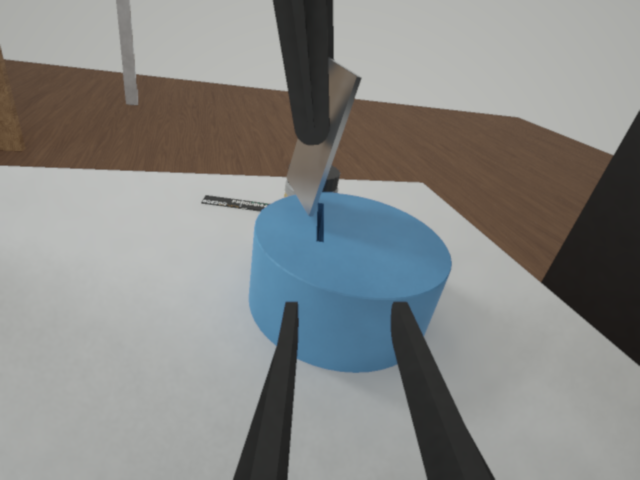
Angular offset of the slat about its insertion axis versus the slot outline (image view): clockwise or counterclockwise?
counterclockwise

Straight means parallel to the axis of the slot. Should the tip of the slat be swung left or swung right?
It should be swung right.

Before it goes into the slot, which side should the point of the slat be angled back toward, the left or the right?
It should be angled back toward the right.

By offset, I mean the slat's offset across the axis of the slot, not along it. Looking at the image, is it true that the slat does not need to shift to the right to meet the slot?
No

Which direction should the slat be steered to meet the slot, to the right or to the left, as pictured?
It should be steered to the right.

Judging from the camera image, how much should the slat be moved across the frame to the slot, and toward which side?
16 mm toward the right

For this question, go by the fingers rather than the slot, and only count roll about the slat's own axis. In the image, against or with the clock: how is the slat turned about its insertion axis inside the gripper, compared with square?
against the clock

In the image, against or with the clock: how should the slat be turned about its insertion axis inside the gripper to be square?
with the clock

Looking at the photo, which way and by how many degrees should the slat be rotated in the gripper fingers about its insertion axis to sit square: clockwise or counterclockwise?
clockwise, 27°

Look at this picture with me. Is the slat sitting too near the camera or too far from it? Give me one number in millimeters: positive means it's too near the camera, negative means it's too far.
-13 mm

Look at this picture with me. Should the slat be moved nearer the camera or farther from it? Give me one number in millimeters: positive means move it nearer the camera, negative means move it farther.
+13 mm
